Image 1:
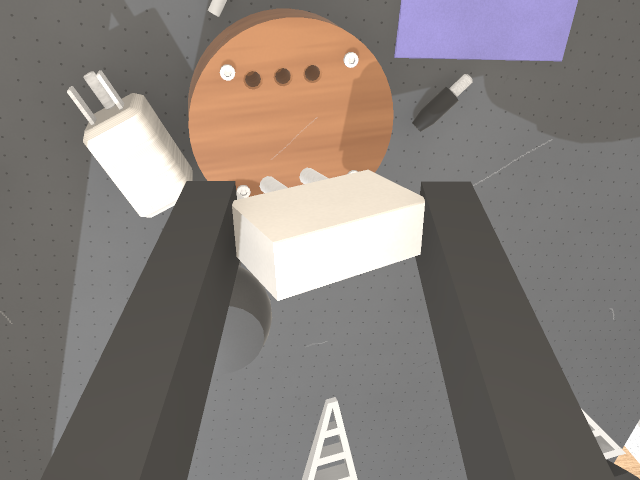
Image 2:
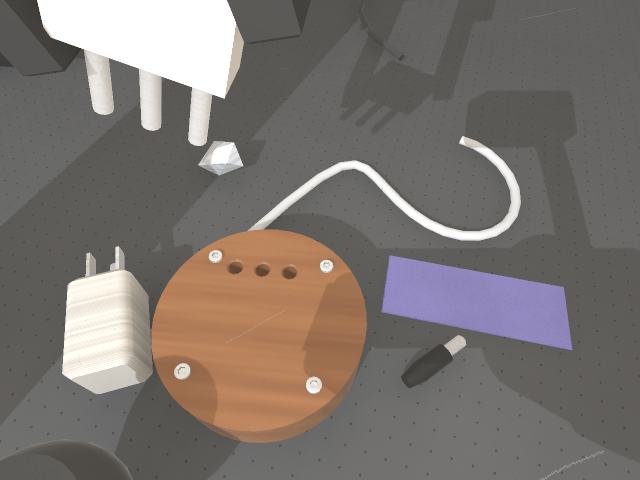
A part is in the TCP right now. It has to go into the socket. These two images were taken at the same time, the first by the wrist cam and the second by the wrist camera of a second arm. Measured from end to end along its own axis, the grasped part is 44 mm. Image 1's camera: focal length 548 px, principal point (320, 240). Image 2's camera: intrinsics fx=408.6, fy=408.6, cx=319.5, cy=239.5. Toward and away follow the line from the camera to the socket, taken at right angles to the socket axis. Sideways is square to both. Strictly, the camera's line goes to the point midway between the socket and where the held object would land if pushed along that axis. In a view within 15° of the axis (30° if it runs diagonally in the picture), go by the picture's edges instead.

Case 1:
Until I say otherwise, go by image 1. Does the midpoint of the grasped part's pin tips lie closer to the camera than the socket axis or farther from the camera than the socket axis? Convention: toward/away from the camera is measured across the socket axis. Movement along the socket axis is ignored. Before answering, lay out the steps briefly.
Image 1: tip at (267, 184), socket at (283, 76)
Image 2: tip at (151, 124), socket at (262, 269)
Let g be the gap along the axis, d the offset away from image 1's camera, and s the offset to the right in image 1
s ≈ -19.7 mm
In image 1 it looks 20.4 mm out along the axis: 0.27 g + 0.95 d + 0.15 s = 20.4
In image 2 it looks 42.9 mm out along the axis: 0.52 g - 0.86 d - 0.01 s = 42.9
Solving: g = 83.5 mm, d = 0.8 mm
So: Farther
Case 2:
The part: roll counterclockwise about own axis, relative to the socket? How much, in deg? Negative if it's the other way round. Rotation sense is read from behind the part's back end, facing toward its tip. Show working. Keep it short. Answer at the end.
Across its tip, its midline runs from (267, 177) to (268, 192)
Matched to the socket, that would run from (266, 177) to (268, 192)
So it's rolled about 2° clockwise
So: -2
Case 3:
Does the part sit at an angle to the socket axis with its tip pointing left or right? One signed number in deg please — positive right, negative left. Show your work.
Tip at (267, 184)
30 mm back along its center line: (323, 224)
If it were straight, that would be at (285, 238)
The difference has a component of 39.6 px right
At about 4.46 px/mm, that's 39.6 / 4.46 = 8.9 mm
Its back end leans asin(8.9 / 30) = 17° that way, so its tip points left
So: -17
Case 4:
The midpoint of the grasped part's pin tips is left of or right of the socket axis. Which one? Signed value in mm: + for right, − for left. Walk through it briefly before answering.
Tip at (267, 184), socket at (283, 76)
Gap along the axis ≈ 83.8 mm
Pushed straight in, it lands at (239, 100)
Its miss has a component of 49.6 px left
Scale that way ≈ 2.52 px/mm
Offset = 49.6 / 2.52 = 19.7 mm
So: -19.7
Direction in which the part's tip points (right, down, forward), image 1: [-0.49, -0.38, 0.78]
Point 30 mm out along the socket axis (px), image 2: (253, 228)
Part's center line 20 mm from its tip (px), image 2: (150, 54)
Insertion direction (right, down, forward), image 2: [0.00, 0.56, 0.83]
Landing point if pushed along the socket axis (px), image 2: (217, 280)
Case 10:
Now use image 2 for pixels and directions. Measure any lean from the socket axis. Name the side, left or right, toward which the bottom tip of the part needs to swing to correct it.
right
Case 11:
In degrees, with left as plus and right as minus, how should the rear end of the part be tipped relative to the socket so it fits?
+17°
